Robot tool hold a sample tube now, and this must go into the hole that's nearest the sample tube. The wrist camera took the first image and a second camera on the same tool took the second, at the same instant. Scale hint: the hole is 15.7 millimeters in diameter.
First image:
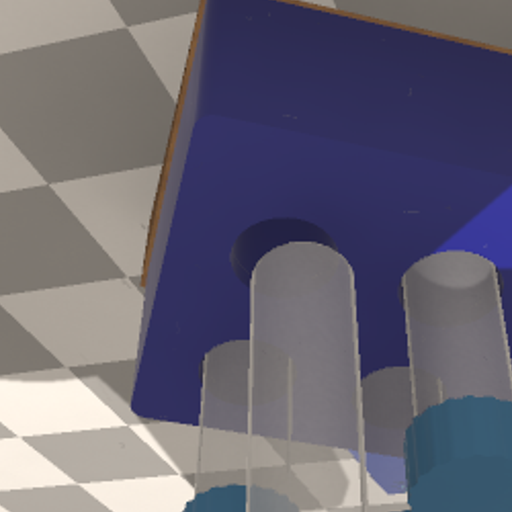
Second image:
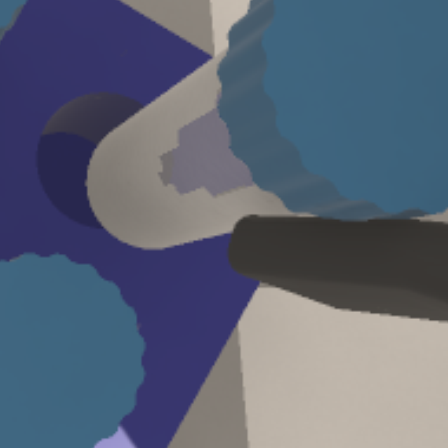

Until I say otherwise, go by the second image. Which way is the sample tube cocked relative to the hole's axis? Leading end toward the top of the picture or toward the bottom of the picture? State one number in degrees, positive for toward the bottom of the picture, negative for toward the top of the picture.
-1

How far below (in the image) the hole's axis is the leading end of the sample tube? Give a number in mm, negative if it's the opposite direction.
4

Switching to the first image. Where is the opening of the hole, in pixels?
(284, 259)

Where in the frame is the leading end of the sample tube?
(302, 276)

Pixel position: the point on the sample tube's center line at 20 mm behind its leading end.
(304, 384)

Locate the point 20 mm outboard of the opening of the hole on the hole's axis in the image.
(283, 360)

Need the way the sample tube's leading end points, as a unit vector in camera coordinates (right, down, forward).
[-0.03, -0.73, 0.69]

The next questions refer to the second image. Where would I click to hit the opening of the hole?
(104, 160)

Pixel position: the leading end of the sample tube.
(149, 184)

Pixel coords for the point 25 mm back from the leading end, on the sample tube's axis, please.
(211, 155)

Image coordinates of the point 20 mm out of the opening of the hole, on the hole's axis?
(143, 133)

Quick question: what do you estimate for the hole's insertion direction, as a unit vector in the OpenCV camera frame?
[-0.06, 0.11, 0.99]

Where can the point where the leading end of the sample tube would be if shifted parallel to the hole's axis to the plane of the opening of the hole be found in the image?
(133, 192)

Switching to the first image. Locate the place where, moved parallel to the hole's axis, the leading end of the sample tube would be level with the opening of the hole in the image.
(302, 237)

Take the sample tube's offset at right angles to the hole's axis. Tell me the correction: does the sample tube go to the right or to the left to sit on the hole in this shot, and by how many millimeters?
To the left, 3 millimeters
